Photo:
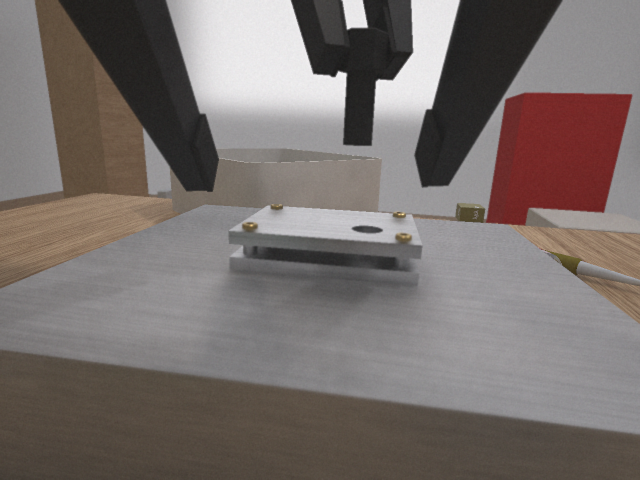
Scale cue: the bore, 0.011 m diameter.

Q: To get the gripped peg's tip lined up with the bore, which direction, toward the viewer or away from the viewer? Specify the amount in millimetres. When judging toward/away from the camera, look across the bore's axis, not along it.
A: toward, 4 mm

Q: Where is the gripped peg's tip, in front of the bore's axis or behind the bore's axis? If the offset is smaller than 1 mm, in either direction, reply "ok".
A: behind

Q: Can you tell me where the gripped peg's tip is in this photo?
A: (357, 145)

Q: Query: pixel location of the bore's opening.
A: (367, 229)

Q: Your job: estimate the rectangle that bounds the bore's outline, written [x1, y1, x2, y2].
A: [351, 225, 383, 233]

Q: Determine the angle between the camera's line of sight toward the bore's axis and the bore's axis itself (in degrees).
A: 76 deg

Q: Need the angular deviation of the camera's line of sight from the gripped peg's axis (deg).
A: 88 deg

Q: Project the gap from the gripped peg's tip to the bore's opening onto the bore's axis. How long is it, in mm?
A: 28 mm

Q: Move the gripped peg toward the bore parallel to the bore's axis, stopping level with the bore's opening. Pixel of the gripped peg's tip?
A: (352, 225)

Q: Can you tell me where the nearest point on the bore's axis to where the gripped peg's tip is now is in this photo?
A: (373, 146)
